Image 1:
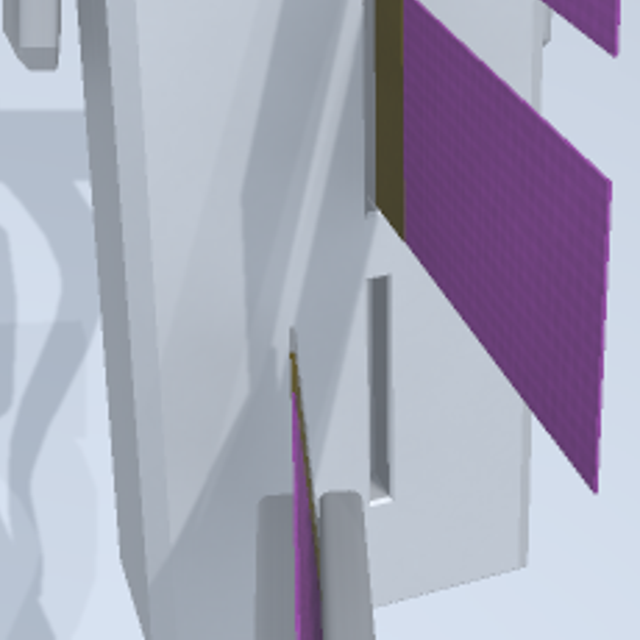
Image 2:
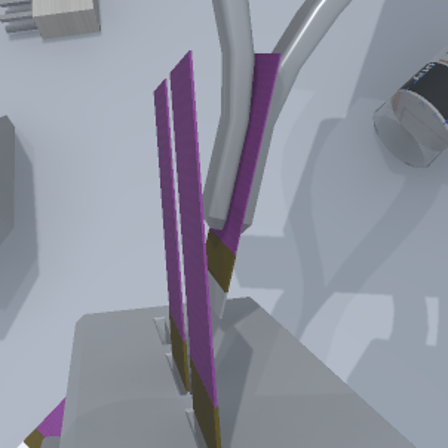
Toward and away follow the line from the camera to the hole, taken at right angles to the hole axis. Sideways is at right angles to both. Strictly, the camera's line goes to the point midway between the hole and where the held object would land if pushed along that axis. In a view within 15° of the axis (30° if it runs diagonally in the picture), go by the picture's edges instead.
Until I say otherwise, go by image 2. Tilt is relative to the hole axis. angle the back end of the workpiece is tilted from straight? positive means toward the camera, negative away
+5°
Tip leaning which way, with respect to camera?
Away from the camera.
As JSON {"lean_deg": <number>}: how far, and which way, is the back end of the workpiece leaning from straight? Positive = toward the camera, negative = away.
{"lean_deg": 5}
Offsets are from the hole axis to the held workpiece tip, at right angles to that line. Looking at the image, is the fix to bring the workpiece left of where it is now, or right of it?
The fix is to bring it left.
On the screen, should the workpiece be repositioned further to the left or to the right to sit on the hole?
It should be repositioned further to the left.
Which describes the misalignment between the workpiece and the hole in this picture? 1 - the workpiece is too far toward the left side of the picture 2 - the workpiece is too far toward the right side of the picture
2
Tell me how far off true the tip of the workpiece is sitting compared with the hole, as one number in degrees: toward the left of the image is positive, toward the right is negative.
17°
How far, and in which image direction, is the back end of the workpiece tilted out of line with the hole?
17° to the right
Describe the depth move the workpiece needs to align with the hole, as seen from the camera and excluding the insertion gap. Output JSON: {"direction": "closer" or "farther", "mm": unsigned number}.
{"direction": "closer", "mm": 1}
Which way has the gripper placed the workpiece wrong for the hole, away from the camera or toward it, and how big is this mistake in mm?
Away from the camera, 1 mm.
